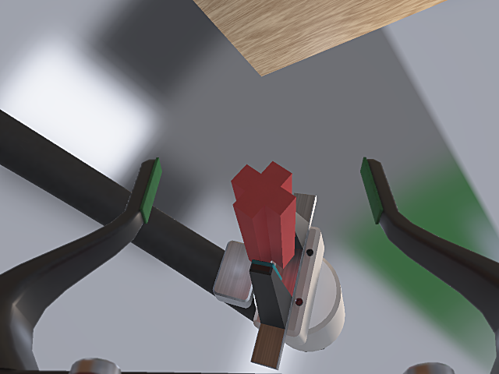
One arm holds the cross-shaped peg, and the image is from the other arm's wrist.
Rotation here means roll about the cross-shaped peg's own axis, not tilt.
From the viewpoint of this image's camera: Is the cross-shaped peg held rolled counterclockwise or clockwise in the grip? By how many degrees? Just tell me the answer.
clockwise, 24 deg
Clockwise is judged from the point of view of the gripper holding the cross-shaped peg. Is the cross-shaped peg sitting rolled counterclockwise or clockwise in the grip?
counterclockwise
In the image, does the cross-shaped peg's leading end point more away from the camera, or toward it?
toward
